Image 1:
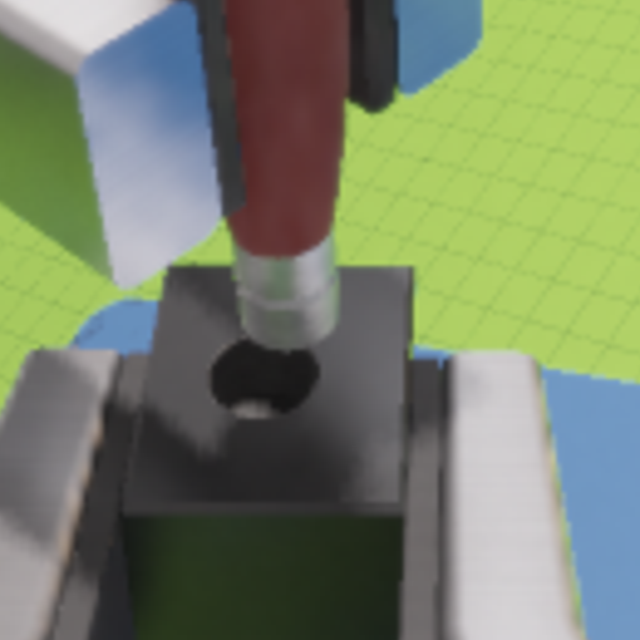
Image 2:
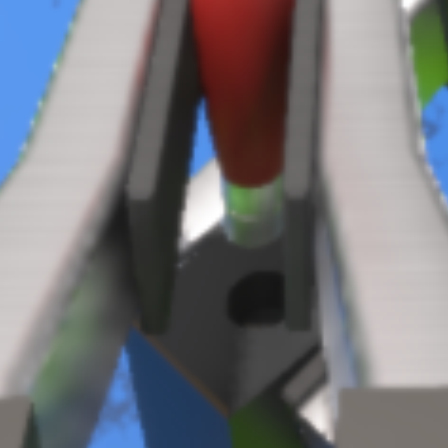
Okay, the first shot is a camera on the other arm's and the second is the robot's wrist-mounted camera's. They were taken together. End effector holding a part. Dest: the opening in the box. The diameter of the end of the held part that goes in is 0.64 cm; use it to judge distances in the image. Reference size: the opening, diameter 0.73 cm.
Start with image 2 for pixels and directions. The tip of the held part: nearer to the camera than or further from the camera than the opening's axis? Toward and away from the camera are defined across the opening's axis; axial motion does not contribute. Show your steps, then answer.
Image 2: tip at (254, 223), opening at (260, 298)
Image 1: tip at (290, 313), opening at (262, 374)
Let g be the gap along the axis, d the offset away from image 2's camera, and s the offset to the right in image 2
s ≈ 0.3 mm
In image 2 it looks 7.3 mm out along the axis: 0.62 g + 0.79 d = 7.3
In image 1 it looks 3.6 mm out along the axis: 0.66 g - 0.51 d - 0.56 s = 3.6
Solving: g = 8.0 mm, d = 3.0 mm
=> Further
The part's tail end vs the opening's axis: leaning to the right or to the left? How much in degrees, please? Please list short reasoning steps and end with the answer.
Tip at (254, 223)
20 mm back along its center line: (248, 81)
If it were straight, that would be at (237, 82)
The difference has a component of 11.1 px to the right
At about 10.68 px/mm, that's 11.1 / 10.68 = 1.0 mm
Its tail end leans asin(1.0 / 20) = 3° that way, so its tip points to the left
=> Right, 3°
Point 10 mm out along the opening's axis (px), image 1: (257, 271)
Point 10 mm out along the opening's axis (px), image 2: (252, 234)
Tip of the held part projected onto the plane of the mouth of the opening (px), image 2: (260, 275)
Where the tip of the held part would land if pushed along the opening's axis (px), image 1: (294, 396)
